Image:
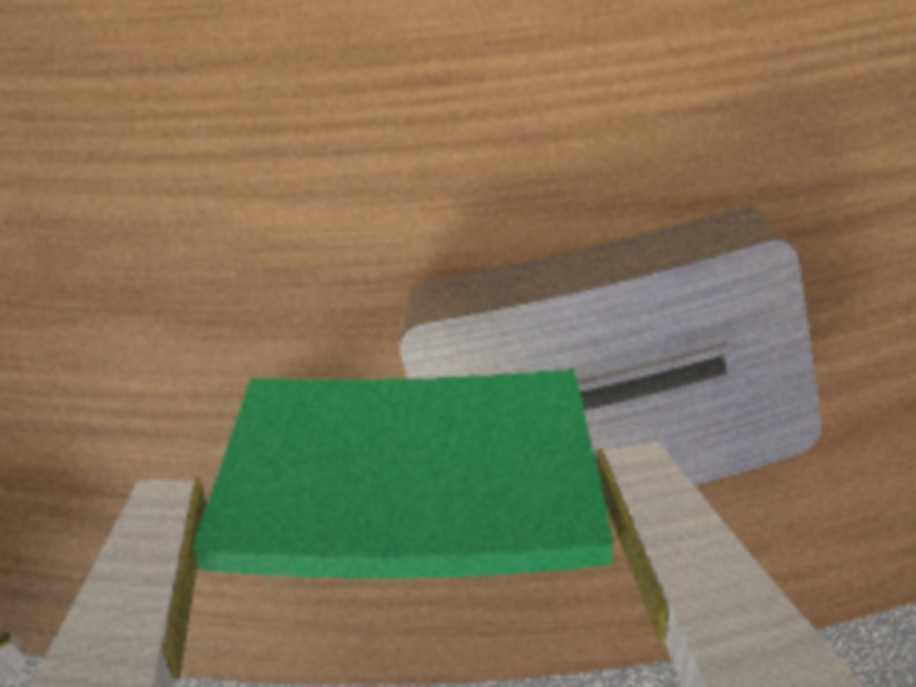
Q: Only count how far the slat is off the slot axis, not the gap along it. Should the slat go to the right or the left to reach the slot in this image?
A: The right

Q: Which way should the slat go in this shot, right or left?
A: It should go right.

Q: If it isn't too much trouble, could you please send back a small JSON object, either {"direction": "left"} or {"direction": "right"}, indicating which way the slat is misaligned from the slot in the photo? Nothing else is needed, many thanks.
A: {"direction": "left"}

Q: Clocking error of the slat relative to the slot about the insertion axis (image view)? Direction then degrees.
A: CW 10 deg

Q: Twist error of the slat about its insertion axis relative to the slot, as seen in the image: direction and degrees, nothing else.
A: clockwise 10°

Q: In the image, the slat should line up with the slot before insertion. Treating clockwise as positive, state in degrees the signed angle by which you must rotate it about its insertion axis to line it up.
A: -10°

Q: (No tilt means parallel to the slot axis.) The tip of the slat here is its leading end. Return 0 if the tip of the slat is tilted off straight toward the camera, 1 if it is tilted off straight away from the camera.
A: 0

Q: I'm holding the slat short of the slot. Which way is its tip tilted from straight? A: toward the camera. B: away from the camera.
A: A

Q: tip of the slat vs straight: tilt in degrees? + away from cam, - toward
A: -5°

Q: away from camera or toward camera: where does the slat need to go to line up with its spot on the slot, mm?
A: away from camera, 24.3 mm

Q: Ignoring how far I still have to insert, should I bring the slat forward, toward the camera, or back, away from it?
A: I should bring it back.
